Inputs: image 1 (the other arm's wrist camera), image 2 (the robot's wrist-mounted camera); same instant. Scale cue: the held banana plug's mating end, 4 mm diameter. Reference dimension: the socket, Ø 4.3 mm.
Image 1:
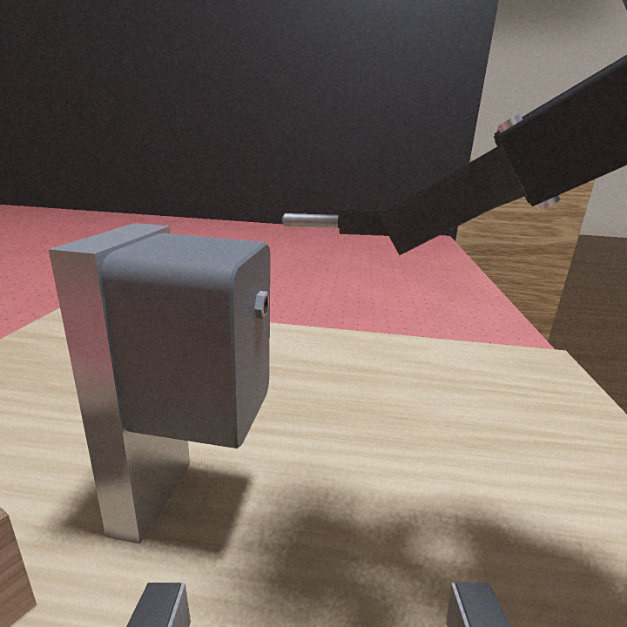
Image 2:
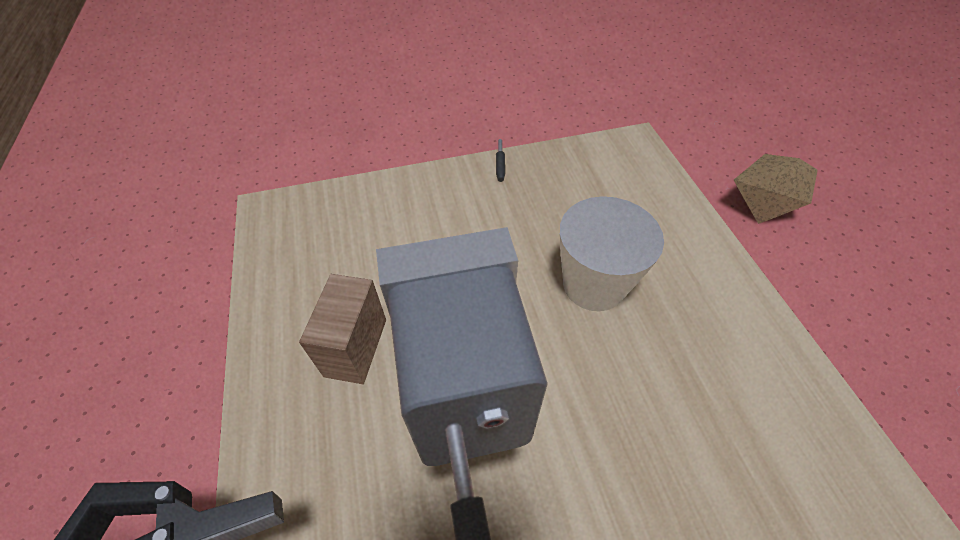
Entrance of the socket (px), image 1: [265, 305]
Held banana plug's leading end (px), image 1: [283, 219]
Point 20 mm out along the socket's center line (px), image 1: [318, 310]
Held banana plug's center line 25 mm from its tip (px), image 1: [363, 222]
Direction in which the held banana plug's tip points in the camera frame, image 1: [-0.99, -0.07, 0.15]
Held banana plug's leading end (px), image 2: [452, 425]
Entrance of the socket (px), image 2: [493, 423]
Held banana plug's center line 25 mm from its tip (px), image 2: [472, 536]
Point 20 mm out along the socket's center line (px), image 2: [508, 488]
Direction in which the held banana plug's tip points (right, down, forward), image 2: [-0.21, -0.76, 0.61]
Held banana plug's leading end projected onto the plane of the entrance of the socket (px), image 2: [446, 391]
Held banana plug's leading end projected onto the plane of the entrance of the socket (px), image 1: [255, 217]
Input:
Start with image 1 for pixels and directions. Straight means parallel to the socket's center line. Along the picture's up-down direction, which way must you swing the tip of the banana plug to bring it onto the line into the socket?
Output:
Upward
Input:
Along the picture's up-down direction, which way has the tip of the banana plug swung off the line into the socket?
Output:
Downward
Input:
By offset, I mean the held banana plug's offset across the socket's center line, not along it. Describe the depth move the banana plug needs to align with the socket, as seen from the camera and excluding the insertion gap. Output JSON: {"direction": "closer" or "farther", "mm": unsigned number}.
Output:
{"direction": "farther", "mm": 22.6}
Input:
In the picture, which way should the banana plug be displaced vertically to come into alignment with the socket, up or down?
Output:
Down
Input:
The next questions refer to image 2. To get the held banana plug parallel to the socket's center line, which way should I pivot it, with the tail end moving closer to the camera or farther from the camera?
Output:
Farther
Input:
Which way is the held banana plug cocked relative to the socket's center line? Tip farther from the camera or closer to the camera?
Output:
Farther
